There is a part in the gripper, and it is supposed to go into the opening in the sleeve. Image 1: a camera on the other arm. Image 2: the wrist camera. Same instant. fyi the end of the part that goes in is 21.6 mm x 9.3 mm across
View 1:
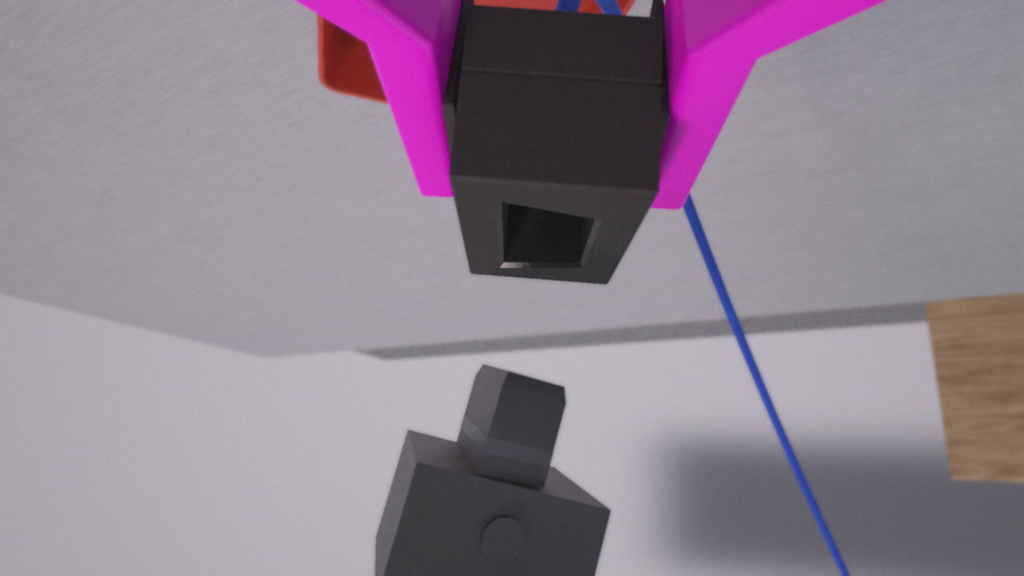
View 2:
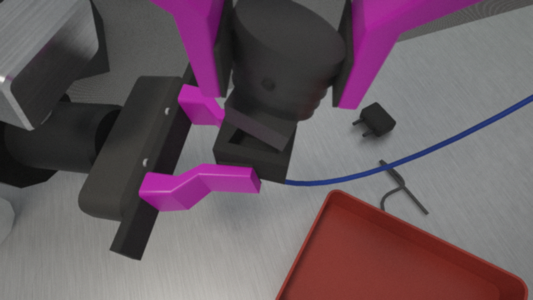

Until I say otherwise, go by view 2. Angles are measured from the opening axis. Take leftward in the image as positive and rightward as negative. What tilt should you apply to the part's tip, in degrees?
-5°
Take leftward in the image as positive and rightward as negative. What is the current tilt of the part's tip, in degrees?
5°
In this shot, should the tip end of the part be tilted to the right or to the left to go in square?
It should be tilted to the right.
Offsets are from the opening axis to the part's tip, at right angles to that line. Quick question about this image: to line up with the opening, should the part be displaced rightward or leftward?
It should be displaced leftward.
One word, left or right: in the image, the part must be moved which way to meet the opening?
left
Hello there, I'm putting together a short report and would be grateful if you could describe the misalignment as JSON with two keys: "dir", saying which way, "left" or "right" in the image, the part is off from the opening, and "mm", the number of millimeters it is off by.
{"dir": "right", "mm": 4.3}
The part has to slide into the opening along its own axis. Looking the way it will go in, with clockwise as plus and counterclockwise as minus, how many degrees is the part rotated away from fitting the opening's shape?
+14°
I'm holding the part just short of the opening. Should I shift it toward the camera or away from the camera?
I should shift it away from the camera.
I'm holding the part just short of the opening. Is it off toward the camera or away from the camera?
It's off toward the camera.
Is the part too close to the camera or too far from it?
Too close
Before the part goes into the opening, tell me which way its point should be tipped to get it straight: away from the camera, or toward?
Toward
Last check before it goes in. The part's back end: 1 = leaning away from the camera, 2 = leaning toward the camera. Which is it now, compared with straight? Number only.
2
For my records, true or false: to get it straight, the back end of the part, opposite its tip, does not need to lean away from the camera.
False
